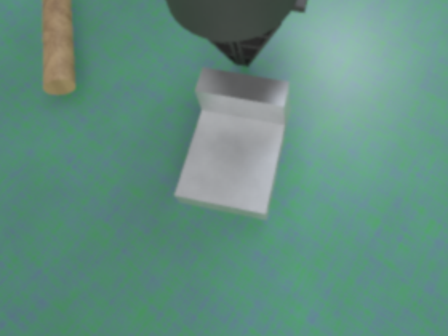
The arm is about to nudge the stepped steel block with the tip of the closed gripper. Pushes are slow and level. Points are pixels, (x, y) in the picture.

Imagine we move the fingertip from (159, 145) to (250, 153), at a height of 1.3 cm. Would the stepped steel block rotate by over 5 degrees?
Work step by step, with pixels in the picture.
In the picture, it goes mostly right.
The center of mass is at (238, 134).
The push's line passes below the center of mass.
Pushing right, below the center of mass, turns it counterclockwise.
Answer: Yes.
